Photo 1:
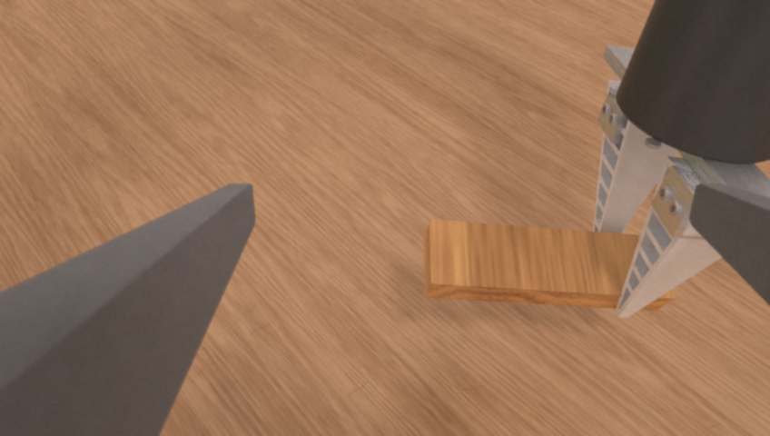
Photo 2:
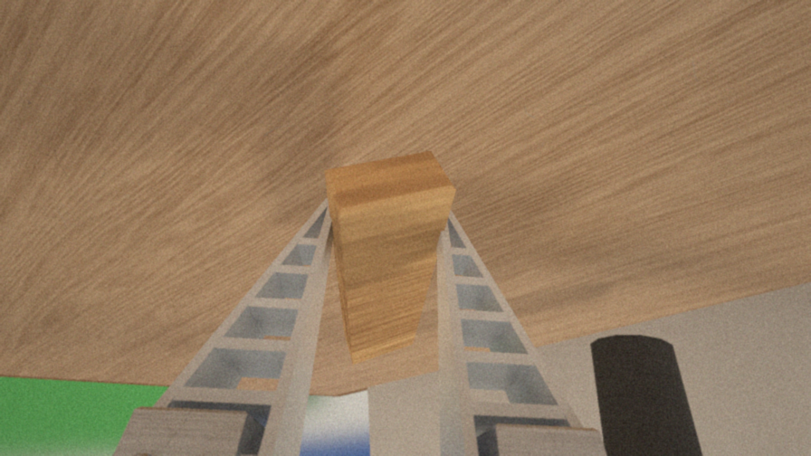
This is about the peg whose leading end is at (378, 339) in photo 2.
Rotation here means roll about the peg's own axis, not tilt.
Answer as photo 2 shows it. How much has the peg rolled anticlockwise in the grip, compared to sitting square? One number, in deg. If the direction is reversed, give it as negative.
+22.0
